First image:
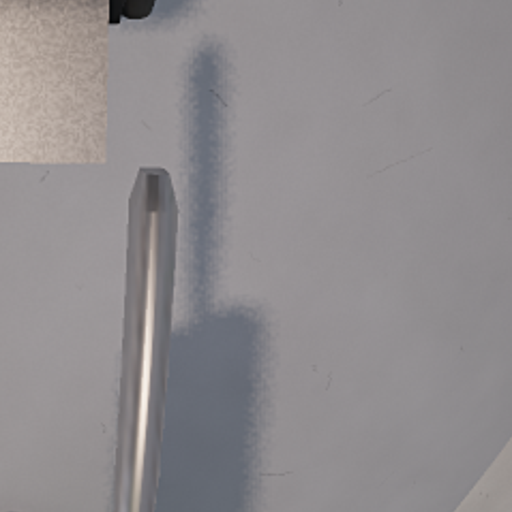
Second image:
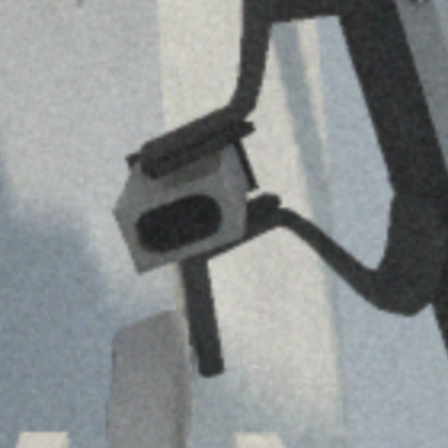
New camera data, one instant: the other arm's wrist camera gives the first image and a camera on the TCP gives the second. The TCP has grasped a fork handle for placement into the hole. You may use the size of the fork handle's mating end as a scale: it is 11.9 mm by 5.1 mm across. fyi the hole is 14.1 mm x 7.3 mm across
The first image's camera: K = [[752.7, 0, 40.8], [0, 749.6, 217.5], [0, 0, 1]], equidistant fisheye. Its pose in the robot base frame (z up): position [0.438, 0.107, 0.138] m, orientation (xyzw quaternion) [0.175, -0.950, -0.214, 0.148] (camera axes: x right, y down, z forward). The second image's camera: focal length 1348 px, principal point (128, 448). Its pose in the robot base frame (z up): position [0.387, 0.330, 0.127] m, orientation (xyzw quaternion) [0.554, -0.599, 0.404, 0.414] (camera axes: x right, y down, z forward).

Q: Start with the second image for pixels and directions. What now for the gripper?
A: Tilt the fork handle's back end 4 deg to the left and 4 deg further from the camera, pivoting on its leading end. Shift the fork handle 15.6 mm nearer to the camera. Then push it straight in.

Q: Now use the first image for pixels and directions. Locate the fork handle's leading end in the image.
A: (154, 170)

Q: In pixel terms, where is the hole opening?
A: (47, 145)

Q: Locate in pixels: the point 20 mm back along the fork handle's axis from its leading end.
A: (146, 330)

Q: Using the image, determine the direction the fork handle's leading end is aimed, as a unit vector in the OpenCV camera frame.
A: [0.02, -0.98, -0.19]

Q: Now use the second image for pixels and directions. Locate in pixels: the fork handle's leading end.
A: (150, 326)

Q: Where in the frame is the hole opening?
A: (177, 224)

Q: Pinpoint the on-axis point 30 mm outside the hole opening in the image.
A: (162, 279)

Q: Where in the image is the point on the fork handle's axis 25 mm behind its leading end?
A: (150, 375)

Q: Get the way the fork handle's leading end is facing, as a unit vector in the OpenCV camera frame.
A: [0.02, -0.36, 0.93]

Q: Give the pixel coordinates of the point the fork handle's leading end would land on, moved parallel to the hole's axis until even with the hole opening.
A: (153, 316)

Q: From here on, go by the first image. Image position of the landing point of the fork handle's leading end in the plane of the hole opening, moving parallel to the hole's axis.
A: (155, 132)

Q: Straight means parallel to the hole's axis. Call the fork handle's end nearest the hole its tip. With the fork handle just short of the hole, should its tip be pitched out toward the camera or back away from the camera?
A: Out toward the camera
